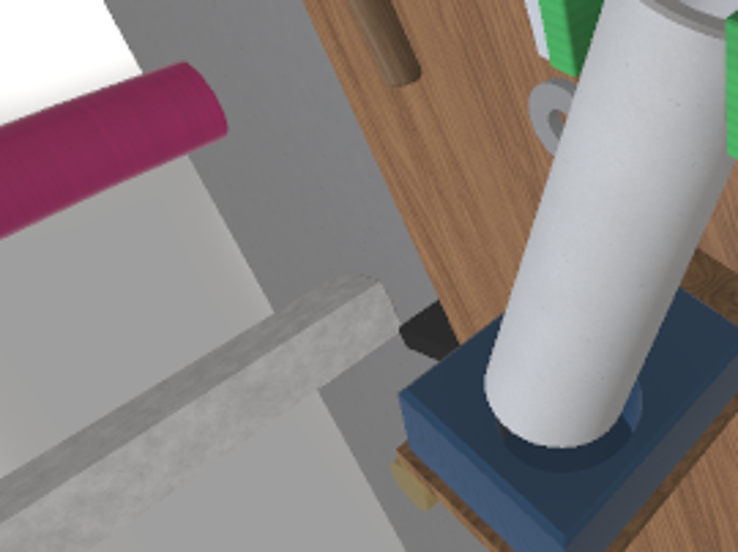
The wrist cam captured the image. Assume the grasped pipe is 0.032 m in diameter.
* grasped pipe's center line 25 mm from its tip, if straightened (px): (556,313)
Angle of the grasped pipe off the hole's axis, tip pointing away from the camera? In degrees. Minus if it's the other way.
-4.6
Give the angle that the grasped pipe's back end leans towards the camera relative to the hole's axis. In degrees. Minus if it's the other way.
-4.6
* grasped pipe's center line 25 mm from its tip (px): (586,307)
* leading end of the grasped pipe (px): (557,383)
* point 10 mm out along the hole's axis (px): (570,377)
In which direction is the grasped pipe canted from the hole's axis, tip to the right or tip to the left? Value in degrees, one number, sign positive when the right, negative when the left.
-14.3
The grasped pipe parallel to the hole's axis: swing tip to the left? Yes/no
no
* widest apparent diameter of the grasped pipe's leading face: 141 px
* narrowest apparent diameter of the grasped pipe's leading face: 116 px
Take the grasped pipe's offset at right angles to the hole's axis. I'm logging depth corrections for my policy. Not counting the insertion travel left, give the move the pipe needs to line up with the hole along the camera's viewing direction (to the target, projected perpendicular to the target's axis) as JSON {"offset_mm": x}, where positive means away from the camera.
{"offset_mm": 3.0}
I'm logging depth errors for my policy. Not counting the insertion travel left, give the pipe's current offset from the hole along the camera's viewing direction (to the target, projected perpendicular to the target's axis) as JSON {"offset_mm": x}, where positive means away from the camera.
{"offset_mm": -3.0}
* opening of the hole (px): (570,402)
